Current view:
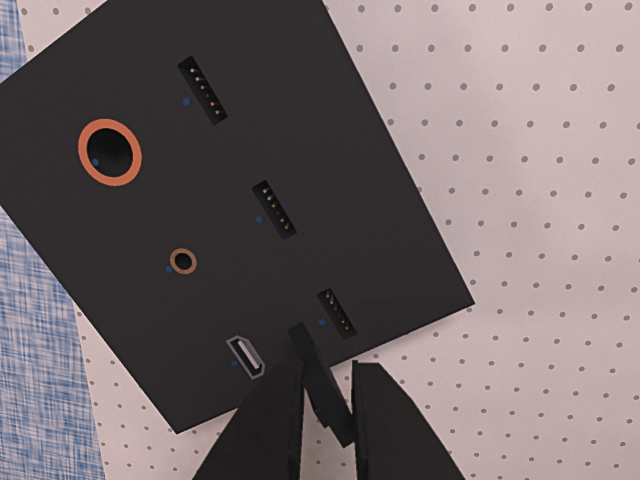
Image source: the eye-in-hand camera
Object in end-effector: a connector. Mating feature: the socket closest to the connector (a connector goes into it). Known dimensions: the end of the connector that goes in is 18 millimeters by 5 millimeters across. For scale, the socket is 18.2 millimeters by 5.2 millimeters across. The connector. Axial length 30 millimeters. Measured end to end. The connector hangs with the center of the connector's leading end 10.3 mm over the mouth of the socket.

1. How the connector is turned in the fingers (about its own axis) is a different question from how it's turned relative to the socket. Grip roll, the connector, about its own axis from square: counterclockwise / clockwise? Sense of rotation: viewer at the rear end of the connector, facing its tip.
Counterclockwise

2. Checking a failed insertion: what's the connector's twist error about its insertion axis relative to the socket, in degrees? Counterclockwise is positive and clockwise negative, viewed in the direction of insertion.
-2°

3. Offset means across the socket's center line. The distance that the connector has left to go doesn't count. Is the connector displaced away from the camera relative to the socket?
Yes

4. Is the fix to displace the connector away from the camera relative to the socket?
No

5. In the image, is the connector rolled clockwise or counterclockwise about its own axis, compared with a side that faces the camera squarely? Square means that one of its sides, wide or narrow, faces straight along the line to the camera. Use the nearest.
Counterclockwise

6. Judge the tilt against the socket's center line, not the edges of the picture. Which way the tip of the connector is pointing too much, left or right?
It points too much to the left.

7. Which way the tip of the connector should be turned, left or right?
It should be turned to the right.

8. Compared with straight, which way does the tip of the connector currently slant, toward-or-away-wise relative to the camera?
Away from the camera

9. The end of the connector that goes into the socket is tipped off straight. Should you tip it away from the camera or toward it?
toward
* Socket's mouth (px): (337, 314)
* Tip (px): (308, 349)
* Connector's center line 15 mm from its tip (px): (319, 376)
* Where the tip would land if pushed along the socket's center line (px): (312, 331)
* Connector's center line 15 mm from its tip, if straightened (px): (302, 381)
